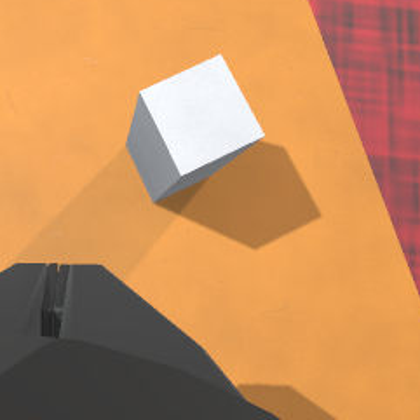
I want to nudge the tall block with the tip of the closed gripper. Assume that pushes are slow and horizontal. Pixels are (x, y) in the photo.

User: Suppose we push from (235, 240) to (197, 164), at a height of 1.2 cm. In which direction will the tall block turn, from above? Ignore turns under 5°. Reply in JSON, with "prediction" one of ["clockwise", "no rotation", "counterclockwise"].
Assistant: {"prediction": "counterclockwise"}
